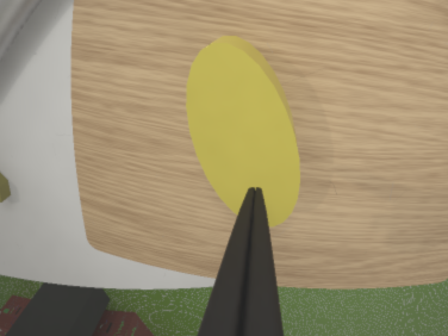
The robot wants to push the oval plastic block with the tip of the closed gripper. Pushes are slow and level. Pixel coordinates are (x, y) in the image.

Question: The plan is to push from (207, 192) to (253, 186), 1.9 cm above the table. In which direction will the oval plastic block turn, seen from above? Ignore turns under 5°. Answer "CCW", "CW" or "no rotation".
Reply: CCW
